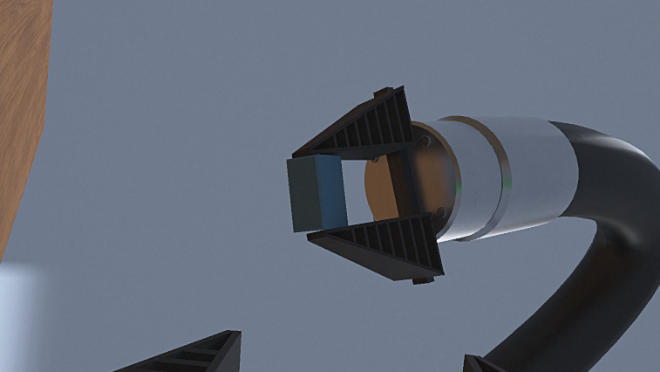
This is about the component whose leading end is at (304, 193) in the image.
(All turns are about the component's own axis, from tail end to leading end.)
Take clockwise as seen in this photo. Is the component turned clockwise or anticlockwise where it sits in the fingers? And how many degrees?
Clockwise, 5°
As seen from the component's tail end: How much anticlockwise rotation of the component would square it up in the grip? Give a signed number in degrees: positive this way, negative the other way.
-5
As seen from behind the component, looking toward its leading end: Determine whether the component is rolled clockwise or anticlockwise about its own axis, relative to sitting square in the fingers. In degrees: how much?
Anticlockwise, 5°
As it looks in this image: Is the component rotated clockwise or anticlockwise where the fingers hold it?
Clockwise
